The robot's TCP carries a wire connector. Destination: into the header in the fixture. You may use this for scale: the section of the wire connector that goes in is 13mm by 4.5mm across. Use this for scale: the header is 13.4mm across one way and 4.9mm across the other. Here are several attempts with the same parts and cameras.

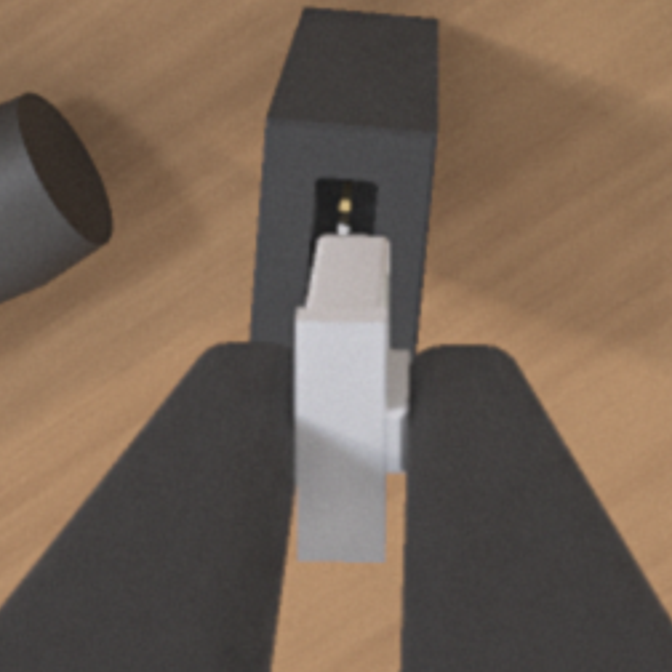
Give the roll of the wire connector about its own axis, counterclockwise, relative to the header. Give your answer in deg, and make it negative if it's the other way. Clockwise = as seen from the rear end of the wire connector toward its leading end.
4.8
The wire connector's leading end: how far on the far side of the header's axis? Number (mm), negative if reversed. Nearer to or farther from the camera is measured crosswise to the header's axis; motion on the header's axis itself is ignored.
-3.9
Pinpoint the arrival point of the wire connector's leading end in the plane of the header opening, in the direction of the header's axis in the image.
(367, 216)

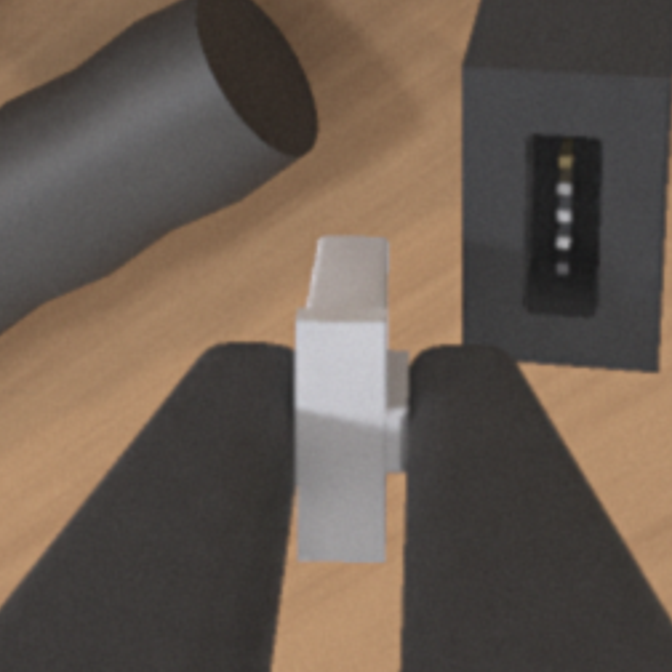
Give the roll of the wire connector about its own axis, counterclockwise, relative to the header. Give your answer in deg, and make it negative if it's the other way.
0.0
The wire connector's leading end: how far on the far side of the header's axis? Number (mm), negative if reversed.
9.0
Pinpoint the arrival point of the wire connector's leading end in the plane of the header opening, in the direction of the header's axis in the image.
(363, 299)

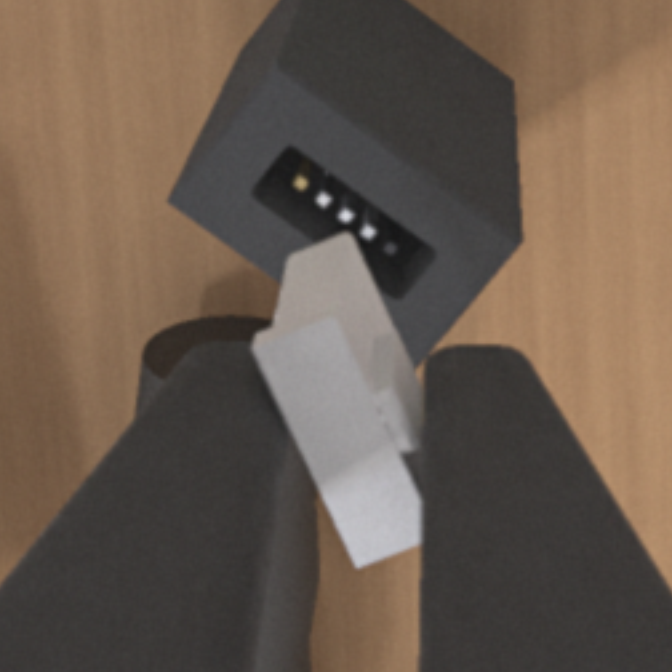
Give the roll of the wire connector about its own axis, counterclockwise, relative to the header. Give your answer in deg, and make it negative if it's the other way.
-29.4
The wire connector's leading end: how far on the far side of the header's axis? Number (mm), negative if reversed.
2.8
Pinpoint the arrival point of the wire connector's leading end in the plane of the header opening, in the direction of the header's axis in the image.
(368, 265)

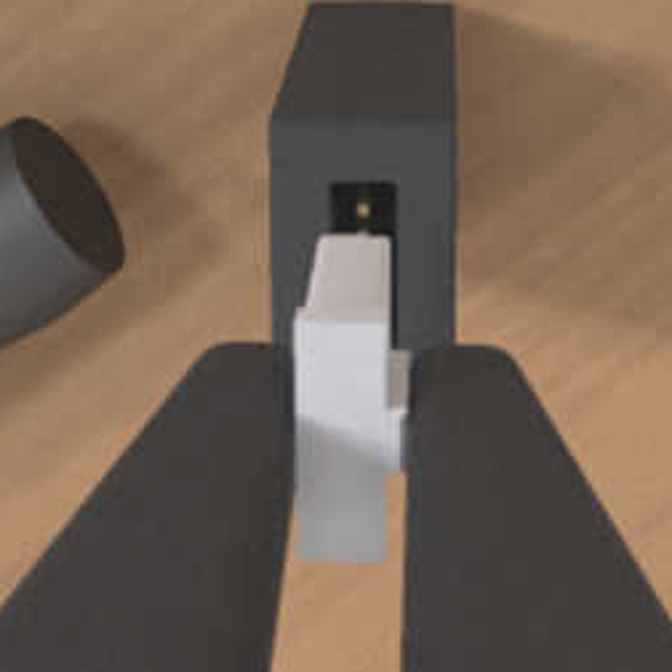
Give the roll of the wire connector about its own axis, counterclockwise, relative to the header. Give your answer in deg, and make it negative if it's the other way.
0.0
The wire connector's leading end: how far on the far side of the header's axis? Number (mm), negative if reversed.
-0.1
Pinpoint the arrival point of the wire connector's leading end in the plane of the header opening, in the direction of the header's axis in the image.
(361, 269)

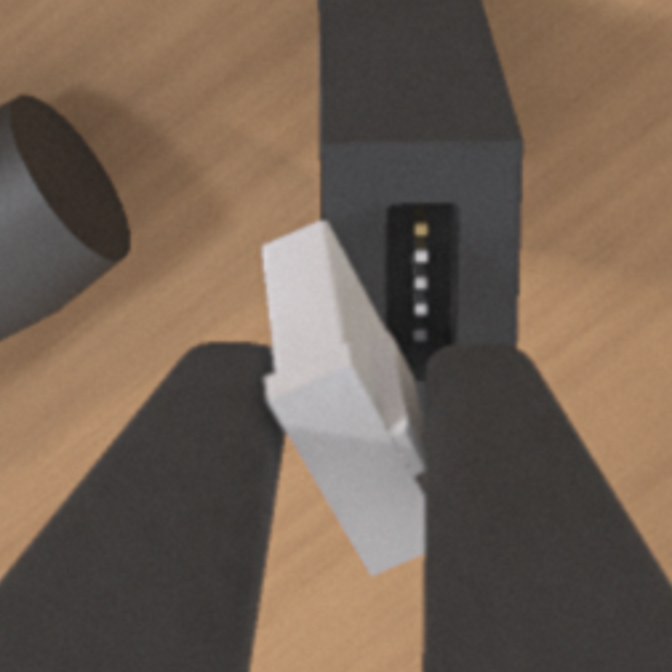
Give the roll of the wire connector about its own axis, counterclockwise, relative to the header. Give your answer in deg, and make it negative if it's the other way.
23.8
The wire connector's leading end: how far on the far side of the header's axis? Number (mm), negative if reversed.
-2.0
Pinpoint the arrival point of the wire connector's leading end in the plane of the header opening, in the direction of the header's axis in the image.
(332, 274)

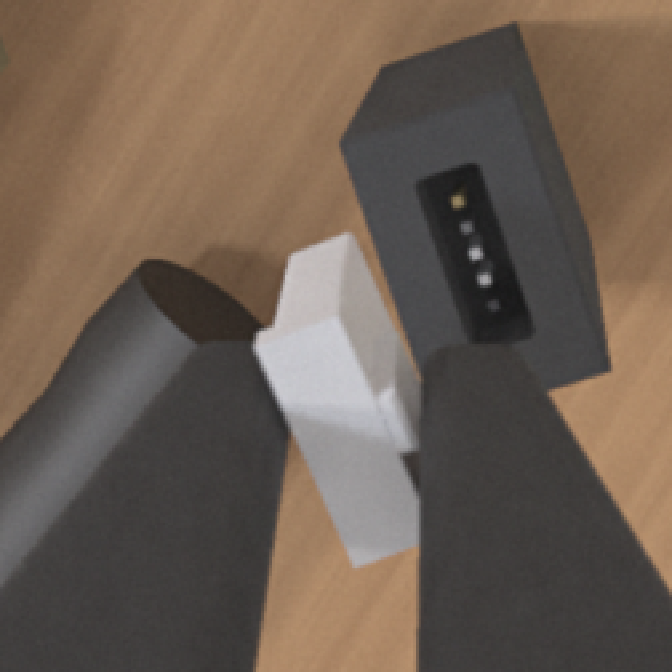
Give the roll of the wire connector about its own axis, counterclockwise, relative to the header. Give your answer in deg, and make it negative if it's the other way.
3.0
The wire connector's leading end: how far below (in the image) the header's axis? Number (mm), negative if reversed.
1.9
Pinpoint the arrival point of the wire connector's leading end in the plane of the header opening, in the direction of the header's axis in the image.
(373, 284)

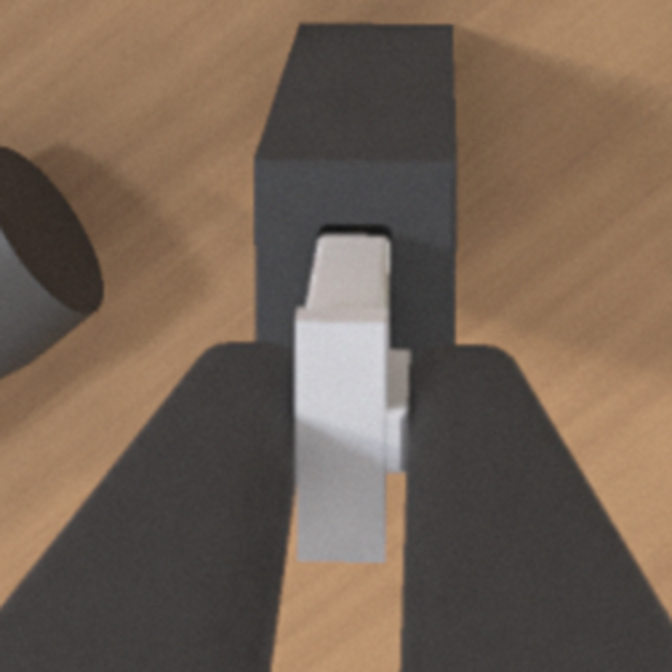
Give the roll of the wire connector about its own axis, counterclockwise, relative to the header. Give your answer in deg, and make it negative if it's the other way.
0.0
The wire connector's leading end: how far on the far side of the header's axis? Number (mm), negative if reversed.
0.0
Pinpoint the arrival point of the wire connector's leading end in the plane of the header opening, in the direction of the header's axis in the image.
(355, 321)

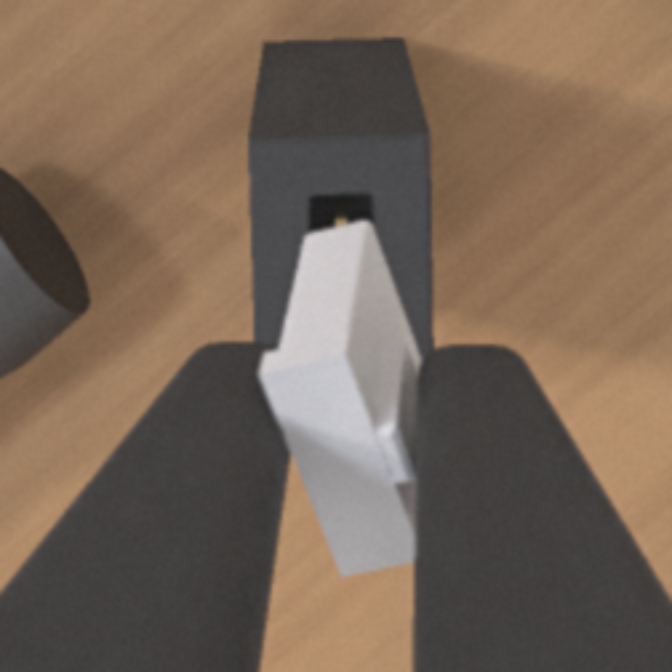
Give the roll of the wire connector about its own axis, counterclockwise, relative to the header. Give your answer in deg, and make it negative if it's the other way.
16.4
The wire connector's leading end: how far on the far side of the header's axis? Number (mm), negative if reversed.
-3.0
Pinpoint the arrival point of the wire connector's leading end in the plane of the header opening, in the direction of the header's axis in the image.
(362, 241)
